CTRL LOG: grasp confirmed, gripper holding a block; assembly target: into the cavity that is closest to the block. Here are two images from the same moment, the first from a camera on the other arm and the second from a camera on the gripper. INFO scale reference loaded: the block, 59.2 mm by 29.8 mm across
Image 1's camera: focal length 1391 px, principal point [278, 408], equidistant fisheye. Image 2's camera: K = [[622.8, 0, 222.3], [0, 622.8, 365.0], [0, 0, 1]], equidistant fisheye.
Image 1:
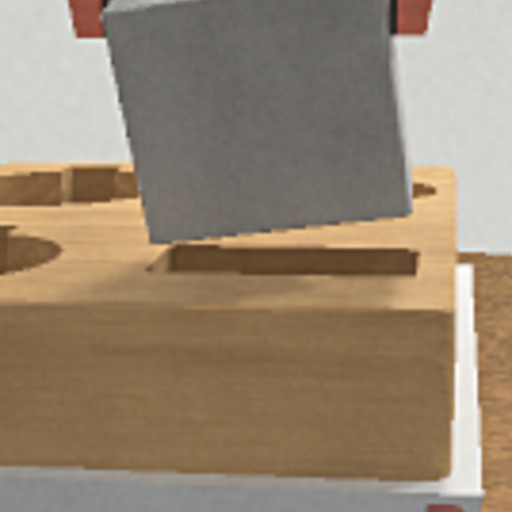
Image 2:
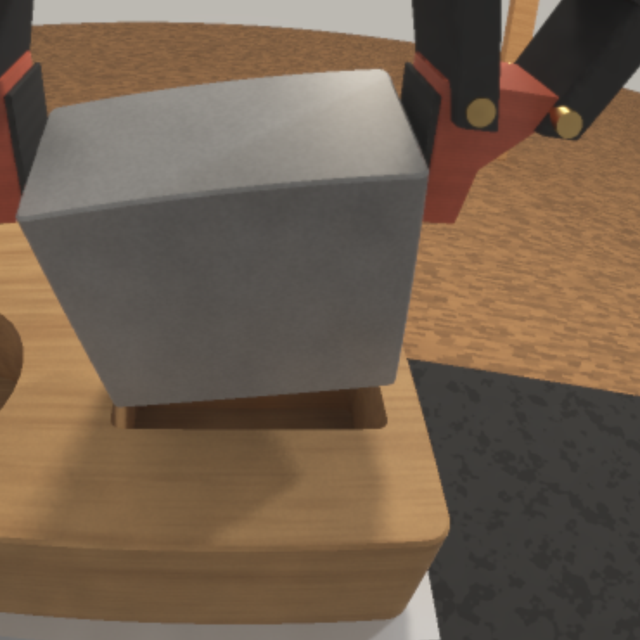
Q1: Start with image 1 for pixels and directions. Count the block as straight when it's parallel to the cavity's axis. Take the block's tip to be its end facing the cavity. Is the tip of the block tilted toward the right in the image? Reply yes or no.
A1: yes

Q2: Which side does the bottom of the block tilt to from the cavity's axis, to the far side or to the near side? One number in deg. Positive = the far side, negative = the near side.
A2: 12

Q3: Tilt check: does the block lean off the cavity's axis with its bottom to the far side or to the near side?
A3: Far side

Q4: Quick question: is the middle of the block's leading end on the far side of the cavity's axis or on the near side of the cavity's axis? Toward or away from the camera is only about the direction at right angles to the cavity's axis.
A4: Near side

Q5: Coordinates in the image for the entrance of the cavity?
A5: [286, 260]

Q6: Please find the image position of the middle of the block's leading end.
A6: [284, 206]

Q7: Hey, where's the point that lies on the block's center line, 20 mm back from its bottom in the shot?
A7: [270, 125]

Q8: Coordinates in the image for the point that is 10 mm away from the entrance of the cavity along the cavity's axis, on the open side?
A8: [285, 217]

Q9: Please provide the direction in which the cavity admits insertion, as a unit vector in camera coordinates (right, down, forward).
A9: [0.01, 0.95, 0.31]

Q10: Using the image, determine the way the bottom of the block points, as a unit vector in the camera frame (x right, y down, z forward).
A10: [0.16, 0.86, 0.49]

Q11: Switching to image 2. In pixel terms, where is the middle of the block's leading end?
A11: [250, 338]

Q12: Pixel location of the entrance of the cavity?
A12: [248, 377]

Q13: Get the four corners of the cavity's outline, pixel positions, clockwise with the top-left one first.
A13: [125, 331], [367, 333], [389, 429], [108, 428]

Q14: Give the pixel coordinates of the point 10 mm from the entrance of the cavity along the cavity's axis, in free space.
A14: [250, 345]

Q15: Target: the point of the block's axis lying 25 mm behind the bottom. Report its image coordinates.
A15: [237, 260]

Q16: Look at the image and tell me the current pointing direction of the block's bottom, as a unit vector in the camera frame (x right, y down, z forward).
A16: [0.13, 0.55, 0.83]

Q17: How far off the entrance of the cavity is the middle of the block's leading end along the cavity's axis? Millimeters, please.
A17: 12.9 mm

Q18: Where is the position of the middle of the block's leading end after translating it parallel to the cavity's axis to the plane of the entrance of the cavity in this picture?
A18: [248, 380]

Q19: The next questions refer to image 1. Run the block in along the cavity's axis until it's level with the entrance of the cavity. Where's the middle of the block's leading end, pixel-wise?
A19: [285, 261]

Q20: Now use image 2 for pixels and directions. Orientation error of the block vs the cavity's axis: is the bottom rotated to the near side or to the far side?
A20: Far side
